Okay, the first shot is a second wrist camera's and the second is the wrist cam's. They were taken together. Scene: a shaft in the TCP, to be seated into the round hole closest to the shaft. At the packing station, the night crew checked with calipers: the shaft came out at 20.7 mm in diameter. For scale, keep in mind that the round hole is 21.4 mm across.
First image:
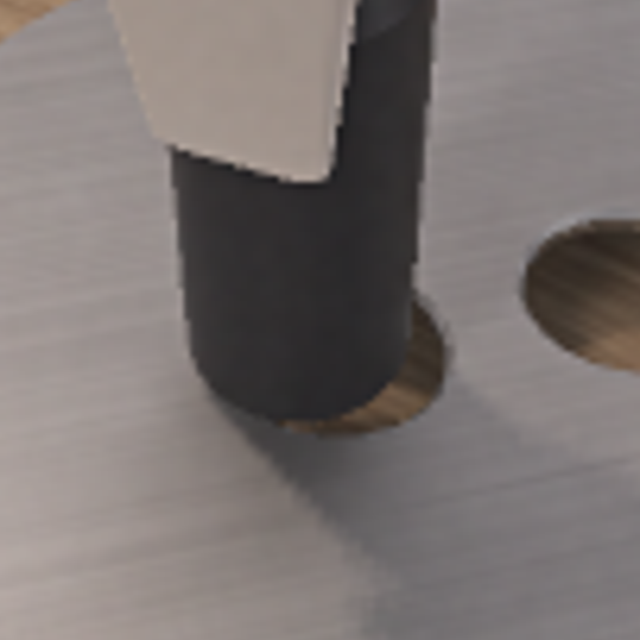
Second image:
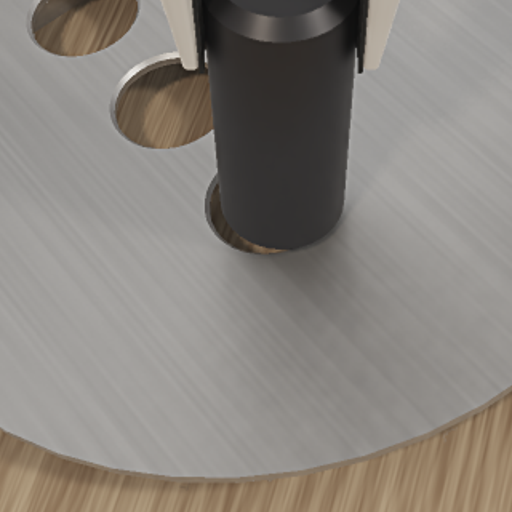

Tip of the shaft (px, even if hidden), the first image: (299, 345)
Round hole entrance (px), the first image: (334, 346)
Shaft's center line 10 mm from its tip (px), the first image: (298, 272)
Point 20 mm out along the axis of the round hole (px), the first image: (347, 173)
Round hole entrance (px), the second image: (270, 198)
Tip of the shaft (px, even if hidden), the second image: (282, 206)
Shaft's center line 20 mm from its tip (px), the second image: (281, 120)
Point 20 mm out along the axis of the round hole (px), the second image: (250, 114)
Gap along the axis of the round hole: 1 mm
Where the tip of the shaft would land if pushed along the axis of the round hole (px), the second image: (283, 210)
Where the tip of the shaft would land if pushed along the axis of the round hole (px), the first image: (298, 354)
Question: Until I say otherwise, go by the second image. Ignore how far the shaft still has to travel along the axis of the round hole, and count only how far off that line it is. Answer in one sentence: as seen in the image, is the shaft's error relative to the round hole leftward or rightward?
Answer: Its error is rightward.
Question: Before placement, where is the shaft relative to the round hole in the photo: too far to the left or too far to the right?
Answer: It's too far to the right.
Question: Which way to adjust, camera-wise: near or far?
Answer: Far.
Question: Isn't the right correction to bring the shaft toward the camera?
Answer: No
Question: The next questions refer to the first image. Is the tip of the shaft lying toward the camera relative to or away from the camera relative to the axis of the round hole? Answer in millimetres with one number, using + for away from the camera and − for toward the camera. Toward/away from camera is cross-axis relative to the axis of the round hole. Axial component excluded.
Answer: -1
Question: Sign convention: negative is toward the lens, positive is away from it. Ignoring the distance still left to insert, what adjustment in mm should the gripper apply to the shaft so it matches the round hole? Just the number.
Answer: 1
